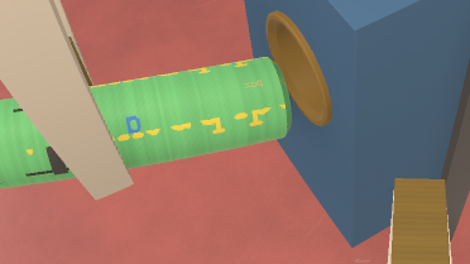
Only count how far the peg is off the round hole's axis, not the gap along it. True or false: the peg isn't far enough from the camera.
False
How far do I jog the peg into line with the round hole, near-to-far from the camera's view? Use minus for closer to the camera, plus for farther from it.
-16 mm
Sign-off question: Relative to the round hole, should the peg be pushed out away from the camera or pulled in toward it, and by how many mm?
In toward the camera, 16 mm
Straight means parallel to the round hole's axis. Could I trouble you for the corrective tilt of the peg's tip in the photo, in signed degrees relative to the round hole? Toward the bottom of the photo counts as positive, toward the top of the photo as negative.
-13°
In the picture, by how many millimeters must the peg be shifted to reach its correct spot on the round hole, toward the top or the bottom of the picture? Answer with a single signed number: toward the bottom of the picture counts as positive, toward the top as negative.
-5 mm
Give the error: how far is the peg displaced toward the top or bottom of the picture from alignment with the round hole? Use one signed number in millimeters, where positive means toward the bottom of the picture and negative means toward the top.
+5 mm
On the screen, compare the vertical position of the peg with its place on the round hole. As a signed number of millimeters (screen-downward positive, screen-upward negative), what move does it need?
-5 mm
